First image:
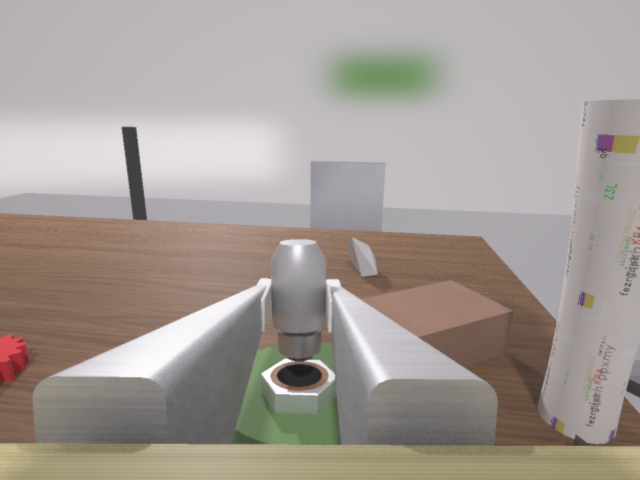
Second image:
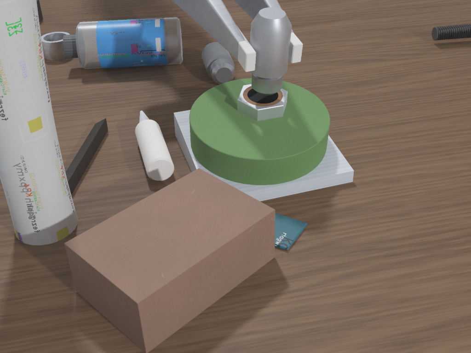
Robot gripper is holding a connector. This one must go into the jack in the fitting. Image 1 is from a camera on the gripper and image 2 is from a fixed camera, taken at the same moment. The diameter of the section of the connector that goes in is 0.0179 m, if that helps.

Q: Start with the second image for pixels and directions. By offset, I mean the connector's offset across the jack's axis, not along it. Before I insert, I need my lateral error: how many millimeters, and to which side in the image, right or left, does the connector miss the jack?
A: 1.9 mm, right

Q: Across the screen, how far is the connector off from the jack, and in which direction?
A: 1.9 mm to the right

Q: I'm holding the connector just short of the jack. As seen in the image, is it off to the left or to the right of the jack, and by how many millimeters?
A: To the right, 1.9 mm

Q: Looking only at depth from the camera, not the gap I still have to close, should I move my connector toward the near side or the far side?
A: Toward the far side.
